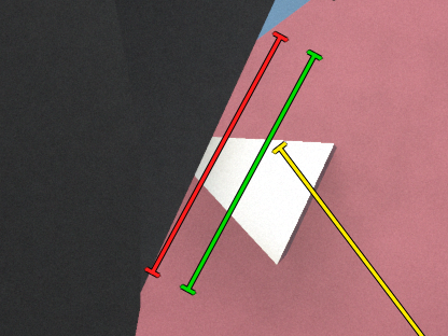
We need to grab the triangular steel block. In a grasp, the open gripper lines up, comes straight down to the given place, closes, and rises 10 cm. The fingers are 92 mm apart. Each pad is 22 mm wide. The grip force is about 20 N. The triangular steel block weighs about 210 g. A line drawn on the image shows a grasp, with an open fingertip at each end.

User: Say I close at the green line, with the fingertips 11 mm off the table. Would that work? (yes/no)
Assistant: yes
